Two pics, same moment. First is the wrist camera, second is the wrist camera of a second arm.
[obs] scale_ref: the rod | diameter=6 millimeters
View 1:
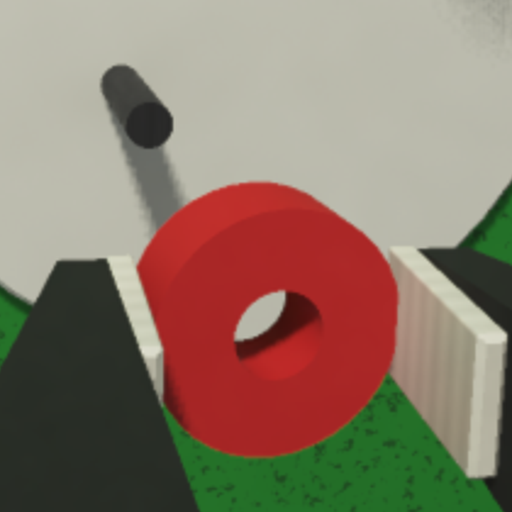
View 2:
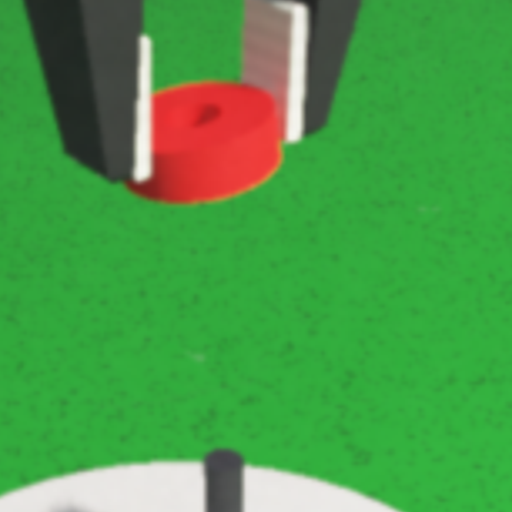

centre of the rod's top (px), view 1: (149, 125)
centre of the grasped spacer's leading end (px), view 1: (244, 298)
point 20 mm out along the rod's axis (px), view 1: (182, 171)
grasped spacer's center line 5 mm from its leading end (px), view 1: (267, 323)
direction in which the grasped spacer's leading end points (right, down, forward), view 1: [-0.23, -0.20, 0.95]
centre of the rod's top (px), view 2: (223, 459)
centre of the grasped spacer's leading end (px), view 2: (200, 167)
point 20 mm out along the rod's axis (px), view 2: (222, 341)
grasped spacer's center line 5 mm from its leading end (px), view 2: (195, 131)
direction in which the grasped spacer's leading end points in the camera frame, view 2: [0.18, 0.80, 0.58]
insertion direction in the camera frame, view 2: [0.07, 0.84, 0.54]
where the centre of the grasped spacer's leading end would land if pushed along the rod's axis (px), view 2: (205, 447)
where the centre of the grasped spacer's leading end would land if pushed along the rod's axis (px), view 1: (152, 156)
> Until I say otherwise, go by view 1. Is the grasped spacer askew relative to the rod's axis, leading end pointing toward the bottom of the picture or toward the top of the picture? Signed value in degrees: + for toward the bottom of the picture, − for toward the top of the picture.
-1
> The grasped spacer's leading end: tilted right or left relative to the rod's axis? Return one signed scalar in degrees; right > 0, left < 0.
-7
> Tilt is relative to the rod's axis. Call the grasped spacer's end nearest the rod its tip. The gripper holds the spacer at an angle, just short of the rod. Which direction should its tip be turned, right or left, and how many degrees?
Right, 7 degrees
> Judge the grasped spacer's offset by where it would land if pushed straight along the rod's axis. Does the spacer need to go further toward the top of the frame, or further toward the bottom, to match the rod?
Further toward the top
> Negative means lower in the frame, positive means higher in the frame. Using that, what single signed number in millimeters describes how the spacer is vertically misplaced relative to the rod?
-4.1 mm
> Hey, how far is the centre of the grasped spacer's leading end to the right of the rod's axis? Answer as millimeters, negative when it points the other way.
0.4
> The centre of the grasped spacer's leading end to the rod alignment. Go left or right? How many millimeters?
left, 0.4 mm
